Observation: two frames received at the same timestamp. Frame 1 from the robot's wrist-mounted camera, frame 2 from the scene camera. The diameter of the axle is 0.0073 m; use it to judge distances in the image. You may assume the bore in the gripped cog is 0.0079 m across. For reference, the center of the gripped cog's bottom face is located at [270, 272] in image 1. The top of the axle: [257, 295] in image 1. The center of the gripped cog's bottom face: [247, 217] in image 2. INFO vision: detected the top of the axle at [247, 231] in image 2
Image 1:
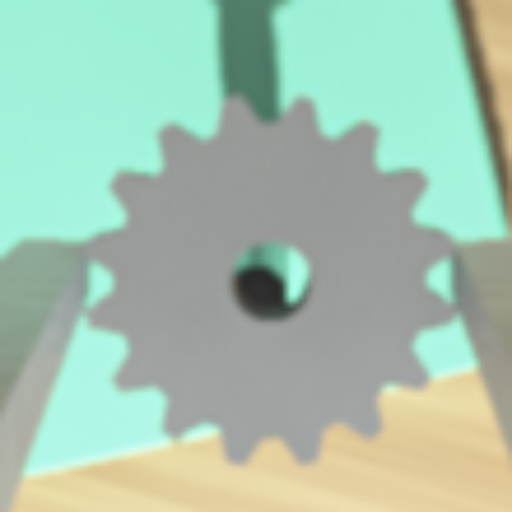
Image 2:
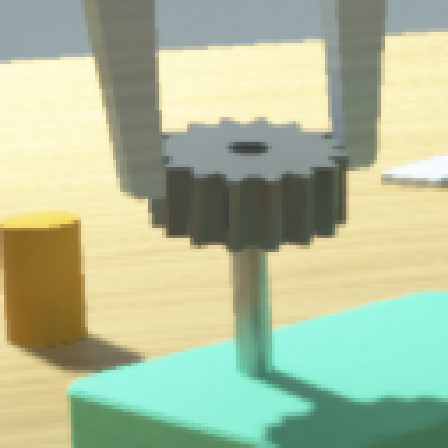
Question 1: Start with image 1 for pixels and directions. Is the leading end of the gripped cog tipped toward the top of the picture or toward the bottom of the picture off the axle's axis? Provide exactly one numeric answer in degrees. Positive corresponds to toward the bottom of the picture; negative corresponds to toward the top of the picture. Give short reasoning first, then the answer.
Leading end at [270, 272]
10 mm back along its center line: [270, 279]
If it were straight, that would be at [270, 296]
The difference has a component of 16.6 px toward the top of the picture
At about 9.42 px/mm, that's 16.6 / 9.42 = 1.8 mm
Its tail end leans asin(1.8 / 10) = 10° that way, so its leading end points toward the bottom of the picture
So: 10

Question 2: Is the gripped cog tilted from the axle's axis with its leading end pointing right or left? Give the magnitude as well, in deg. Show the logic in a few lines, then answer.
Leading end at [270, 272]
10 mm back along its center line: [270, 279]
If it were straight, that would be at [270, 296]
The difference has a component of 0.2 px right
At about 9.8 px/mm, that's 0.2 / 9.8 = 0.0 mm
Its tail end leans asin(0.0 / 10) = 0° that way
So: 0°

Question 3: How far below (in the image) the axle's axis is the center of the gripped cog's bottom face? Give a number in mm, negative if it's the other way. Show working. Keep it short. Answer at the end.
Leading end at [270, 272], axle at [257, 295]
Gap along the axis ≈ 3.5 mm
Pushed straight on, it lands at [270, 264]
Its miss has a component of 31.0 px toward the top of the picture
Scale that way ≈ 8.68 px/mm
Offset = 31.0 / 8.68 = 3.6 mm
So: -3.6
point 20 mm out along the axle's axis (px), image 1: [255, 348]
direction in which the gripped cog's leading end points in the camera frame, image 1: [0.00, 0.07, 1.00]
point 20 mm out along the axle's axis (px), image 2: [241, 128]
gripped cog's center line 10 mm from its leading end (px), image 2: [248, 167]
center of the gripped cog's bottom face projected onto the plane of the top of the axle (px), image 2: [248, 235]
